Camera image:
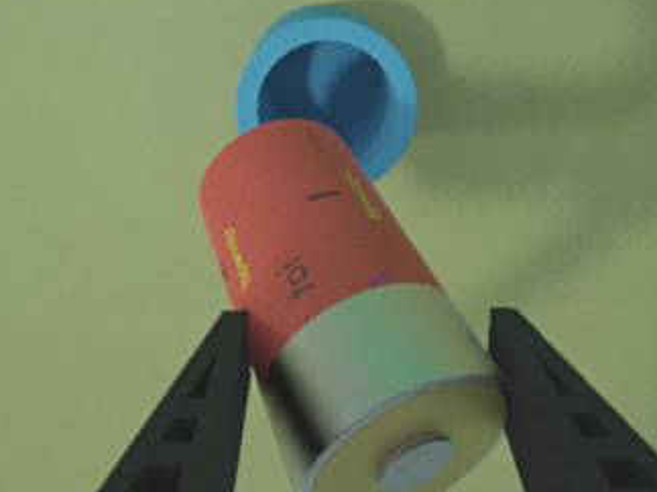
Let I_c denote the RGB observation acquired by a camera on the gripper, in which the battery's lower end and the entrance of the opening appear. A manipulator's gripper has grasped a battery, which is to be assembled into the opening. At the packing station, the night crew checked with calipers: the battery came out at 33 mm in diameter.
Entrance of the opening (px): (327, 109)
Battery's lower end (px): (277, 184)
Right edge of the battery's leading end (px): (349, 166)
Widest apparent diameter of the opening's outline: 140 px
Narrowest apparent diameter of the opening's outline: 135 px
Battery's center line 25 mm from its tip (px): (319, 270)
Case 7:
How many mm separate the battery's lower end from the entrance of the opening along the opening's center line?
Hard to tell when looking along the axis: probably 19 to 36 mm. A side view would settle it.
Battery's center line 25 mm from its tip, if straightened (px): (271, 234)
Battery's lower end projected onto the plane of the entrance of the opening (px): (281, 142)
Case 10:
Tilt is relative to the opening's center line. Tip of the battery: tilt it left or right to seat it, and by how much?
Right by 19°
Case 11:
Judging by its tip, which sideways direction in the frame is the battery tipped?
Left
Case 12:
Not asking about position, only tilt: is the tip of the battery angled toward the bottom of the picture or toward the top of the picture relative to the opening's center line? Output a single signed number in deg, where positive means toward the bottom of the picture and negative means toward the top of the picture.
-20
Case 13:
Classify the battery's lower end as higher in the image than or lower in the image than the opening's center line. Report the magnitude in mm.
Lower, 9 mm
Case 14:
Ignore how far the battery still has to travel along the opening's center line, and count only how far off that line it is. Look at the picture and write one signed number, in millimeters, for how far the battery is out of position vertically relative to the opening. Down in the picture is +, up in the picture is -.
+9 mm
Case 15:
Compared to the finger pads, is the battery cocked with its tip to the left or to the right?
Left
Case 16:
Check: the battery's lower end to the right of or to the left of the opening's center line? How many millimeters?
Left, 12 mm
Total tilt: 28 deg
